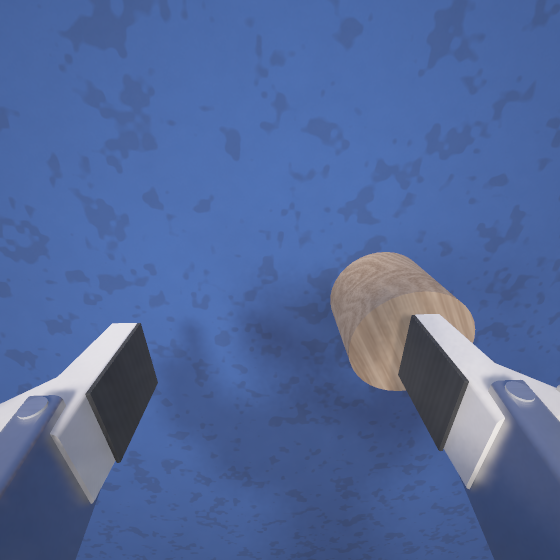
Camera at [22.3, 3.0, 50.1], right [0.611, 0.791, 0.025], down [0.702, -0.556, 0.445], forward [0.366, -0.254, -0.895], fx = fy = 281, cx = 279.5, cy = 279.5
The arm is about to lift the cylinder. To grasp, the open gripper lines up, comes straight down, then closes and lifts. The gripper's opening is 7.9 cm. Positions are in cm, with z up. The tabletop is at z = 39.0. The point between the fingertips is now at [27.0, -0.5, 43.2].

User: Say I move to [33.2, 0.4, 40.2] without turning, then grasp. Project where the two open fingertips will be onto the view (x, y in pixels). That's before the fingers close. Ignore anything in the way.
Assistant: [288, 380] and [451, 374]

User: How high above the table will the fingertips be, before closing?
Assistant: 1.2 cm

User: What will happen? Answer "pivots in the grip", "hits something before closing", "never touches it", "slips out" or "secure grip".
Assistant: never touches it

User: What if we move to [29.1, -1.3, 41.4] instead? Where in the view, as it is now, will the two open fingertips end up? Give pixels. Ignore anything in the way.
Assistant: [195, 365] and [390, 359]

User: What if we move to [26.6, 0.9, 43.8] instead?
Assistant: [166, 331] and [451, 322]
